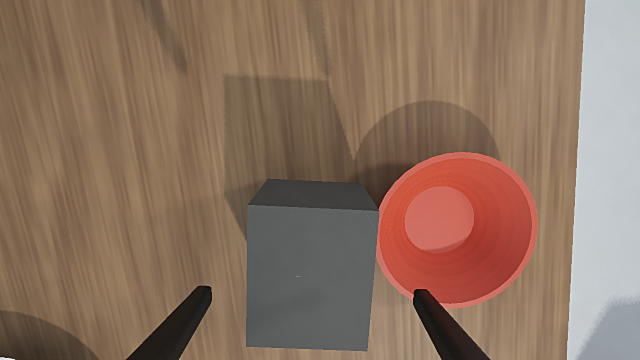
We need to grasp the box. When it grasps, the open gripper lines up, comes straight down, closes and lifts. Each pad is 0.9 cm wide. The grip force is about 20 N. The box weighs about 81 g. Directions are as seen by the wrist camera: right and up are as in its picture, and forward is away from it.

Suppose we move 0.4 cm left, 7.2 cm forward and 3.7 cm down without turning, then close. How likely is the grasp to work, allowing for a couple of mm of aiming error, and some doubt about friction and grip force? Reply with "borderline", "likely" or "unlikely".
borderline

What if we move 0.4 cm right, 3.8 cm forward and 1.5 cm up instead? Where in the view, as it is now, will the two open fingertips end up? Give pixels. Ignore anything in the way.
[243, 239] and [400, 242]

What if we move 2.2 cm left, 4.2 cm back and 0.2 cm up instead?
[78, 341] and [375, 345]

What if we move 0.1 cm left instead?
[209, 294] and [410, 297]

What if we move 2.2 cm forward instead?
[227, 278] and [399, 280]

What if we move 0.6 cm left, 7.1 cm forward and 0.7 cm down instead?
[240, 265] and [371, 267]

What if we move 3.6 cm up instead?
[211, 204] and [413, 208]

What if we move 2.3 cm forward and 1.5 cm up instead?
[228, 245] and [399, 248]
